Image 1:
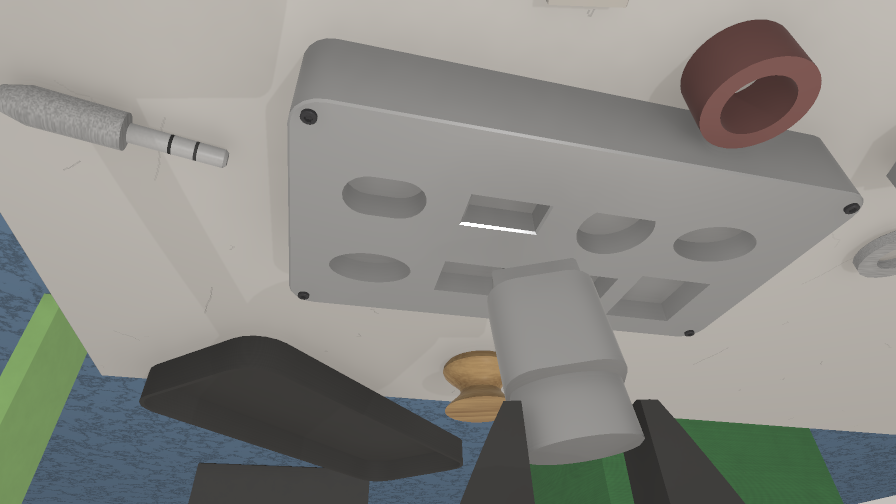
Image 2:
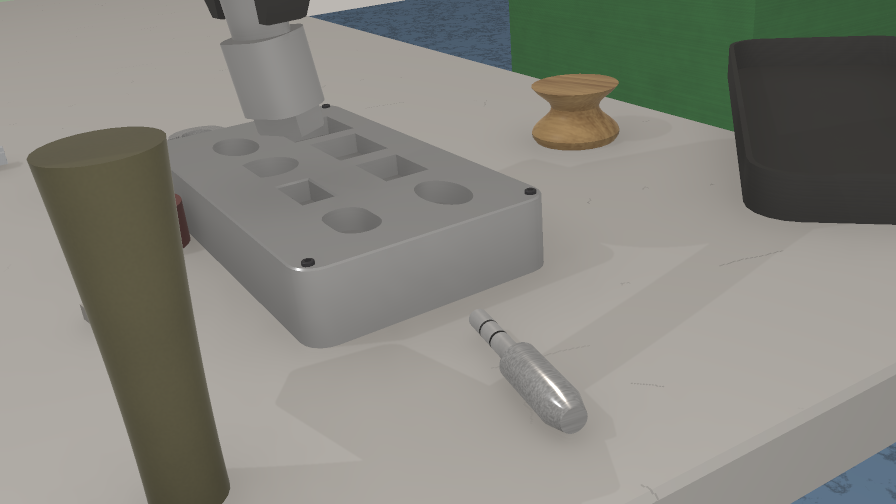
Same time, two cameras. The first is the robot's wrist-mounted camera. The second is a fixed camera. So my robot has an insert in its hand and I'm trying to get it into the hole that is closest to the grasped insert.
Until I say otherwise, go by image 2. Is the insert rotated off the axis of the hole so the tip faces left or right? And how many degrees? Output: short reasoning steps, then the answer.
Tip at [291, 130]
30 mm back along its center line: [267, 52]
If it were straight, that would be at [278, 50]
The difference has a component of 11.8 px left
At about 2.8 px/mm, that's 11.8 / 2.8 = 4.2 mm
Its rear end leans asin(4.2 / 30) = 8° that way, so its tip points right
Answer: 8° right
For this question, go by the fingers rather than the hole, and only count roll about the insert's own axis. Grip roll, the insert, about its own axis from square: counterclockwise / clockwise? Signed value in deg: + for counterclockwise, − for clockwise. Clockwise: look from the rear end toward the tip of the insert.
9
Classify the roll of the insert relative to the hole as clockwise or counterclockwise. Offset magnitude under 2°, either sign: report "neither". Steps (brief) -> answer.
Across its tip, its midline runs from [280, 136] to [302, 124]
Matched to the hole, that would run from [277, 135] to [305, 125]
So it's rolled about 20° counterclockwise
Answer: counterclockwise
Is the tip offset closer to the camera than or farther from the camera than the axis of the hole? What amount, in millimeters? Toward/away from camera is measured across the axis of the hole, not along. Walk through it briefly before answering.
Image 2: tip at [291, 130], hole at [305, 190]
Image 1: tip at [532, 276], hole at [505, 215]
Let g be the gap along the axis, d the offset away from image 2's camera, and s the offset to the right in image 2
s ≈ -1.6 mm
In image 2 it looks 23.2 mm out along the axis: 0.94 g + 0.33 d = 23.2
In image 1 it looks 5.5 mm across the axis (right is positive): 0.71 d - 0.7 s = 5.5
Solving: g = 22.5 mm, d = 6.2 mm
Answer: 6.2 mm farther
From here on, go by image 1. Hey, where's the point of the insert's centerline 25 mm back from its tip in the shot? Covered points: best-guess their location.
[553, 348]
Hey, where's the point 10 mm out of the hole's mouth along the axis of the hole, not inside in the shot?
[508, 240]
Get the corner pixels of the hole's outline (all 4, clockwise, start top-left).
[473, 196], [550, 207], [535, 233], [462, 223]
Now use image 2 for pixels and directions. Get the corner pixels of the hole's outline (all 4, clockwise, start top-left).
[276, 186], [307, 178], [335, 195], [303, 204]
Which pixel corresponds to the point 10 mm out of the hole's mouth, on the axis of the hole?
[301, 166]
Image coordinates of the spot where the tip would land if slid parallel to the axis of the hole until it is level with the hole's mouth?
[300, 186]
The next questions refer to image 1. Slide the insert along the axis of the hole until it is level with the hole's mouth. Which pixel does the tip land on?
[523, 219]
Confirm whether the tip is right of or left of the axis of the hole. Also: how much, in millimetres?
5.4 mm right
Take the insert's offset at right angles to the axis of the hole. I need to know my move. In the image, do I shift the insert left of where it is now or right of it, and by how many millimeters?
Left of it, 5.4 mm
